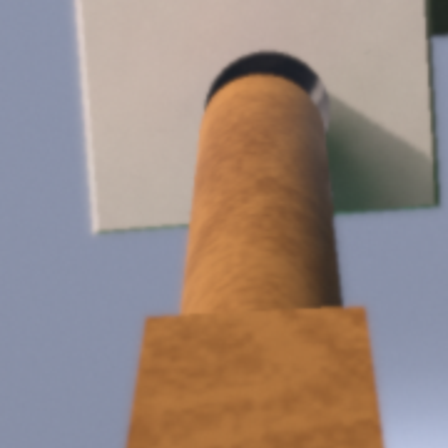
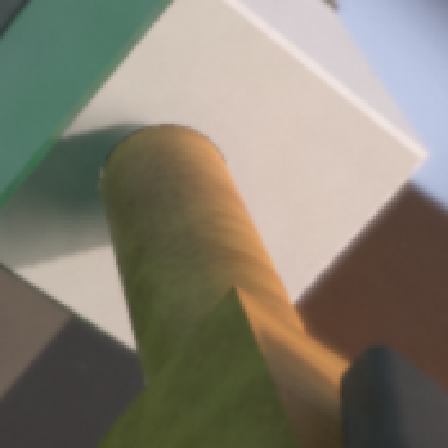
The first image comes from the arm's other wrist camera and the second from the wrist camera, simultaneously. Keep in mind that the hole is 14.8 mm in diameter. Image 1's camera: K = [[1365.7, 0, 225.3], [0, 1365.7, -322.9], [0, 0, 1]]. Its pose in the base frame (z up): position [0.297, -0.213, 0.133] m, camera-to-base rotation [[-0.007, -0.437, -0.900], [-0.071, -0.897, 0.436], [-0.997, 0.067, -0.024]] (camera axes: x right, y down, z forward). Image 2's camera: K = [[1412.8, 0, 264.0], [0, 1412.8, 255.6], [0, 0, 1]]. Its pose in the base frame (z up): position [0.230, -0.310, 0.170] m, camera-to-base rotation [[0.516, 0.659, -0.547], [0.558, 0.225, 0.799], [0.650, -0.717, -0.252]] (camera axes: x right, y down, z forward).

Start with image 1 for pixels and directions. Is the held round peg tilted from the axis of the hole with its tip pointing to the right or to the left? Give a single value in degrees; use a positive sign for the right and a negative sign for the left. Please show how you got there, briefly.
Tip at (262, 136)
50 mm back along its center line: (262, 407)
If it were straight, that would be at (298, 404)
The difference has a component of 36.5 px to the left
At about 12.77 px/mm, that's 36.5 / 12.77 = 2.9 mm
Its rear end leans asin(2.9 / 50) = 3° that way, so its tip points to the right
Final answer: 3
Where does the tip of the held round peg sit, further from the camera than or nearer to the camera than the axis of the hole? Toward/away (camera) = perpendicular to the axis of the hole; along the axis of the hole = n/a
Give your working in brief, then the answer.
Image 1: tip at (262, 136), hole at (267, 112)
Image 2: tip at (164, 186), hole at (164, 184)
Let g be the gap along the axis, d the offset away from image 1's camera, and s the offset to the right in image 1
s ≈ -1.0 mm
In image 1 it looks 2.5 mm out along the axis: 0.39 g + 0.92 d + 0.01 s = 2.5
In image 2 it looks 0.2 mm out along the axis: 0.41 g - 0.66 d + 0.62 s = 0.2
Solving: g = 3.8 mm, d = 1.1 mm
Final answer: Further
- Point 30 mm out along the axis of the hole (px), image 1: (286, 238)
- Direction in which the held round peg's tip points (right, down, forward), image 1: [0.03, -0.09, 1.00]
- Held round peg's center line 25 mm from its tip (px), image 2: (198, 281)
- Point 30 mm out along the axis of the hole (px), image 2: (193, 311)
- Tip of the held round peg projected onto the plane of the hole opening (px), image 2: (161, 172)
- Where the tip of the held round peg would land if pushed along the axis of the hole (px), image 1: (260, 122)
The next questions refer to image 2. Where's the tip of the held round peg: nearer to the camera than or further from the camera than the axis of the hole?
Nearer
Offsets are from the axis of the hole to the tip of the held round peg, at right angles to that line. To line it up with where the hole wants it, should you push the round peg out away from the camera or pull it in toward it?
Push out
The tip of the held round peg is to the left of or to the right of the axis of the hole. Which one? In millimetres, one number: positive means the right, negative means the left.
0.0
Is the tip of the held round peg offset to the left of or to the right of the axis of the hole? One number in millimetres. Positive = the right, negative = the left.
0.0
